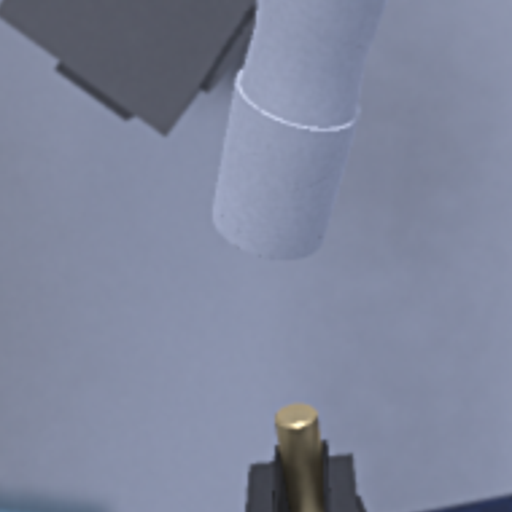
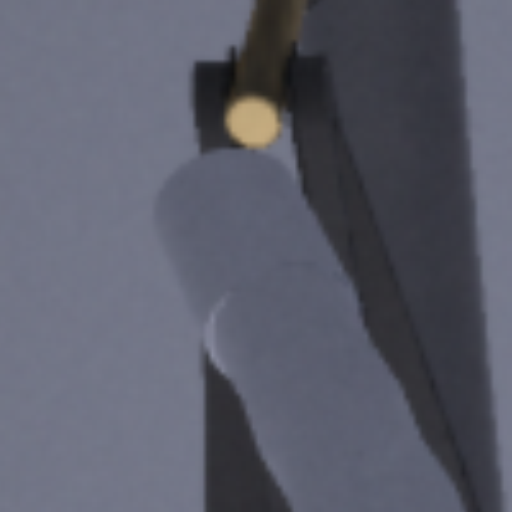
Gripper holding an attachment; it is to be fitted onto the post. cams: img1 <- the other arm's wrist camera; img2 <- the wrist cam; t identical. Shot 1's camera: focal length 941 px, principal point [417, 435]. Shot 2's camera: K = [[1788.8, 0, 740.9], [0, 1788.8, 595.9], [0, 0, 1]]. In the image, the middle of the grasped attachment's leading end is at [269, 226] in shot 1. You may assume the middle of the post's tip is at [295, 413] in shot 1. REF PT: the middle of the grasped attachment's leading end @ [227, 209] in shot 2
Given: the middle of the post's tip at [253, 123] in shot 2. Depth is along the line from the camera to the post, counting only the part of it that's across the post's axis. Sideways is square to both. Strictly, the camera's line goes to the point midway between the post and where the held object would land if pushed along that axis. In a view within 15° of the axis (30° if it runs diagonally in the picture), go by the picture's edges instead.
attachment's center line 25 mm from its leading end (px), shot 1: [310, 46]
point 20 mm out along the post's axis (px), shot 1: [276, 287]
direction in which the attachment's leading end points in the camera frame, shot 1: [-0.30, 0.66, 0.69]
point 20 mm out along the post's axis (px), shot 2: [237, 195]
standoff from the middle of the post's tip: 28.0 mm
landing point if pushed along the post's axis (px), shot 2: [250, 107]
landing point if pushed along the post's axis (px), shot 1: [295, 406]

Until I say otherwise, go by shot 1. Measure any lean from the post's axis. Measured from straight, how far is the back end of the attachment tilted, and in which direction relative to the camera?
17°, toward the camera

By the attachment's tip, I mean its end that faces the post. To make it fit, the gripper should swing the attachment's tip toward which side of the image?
Right

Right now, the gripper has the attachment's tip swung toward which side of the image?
Left

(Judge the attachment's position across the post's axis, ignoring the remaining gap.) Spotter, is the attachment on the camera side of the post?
No

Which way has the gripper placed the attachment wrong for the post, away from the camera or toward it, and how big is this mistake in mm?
Away from the camera, 1.9 mm.

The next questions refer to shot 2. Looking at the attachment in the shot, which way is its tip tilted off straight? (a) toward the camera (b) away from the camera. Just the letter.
a

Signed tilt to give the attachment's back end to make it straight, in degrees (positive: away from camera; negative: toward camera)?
-7°

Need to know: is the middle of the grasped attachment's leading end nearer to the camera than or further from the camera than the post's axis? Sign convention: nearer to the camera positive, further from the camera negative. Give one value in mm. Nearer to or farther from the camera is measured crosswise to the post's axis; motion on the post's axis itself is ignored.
1.7

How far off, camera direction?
1.7 mm too close to the camera.

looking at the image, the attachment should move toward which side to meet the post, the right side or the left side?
the right side

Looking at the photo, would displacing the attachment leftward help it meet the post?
No
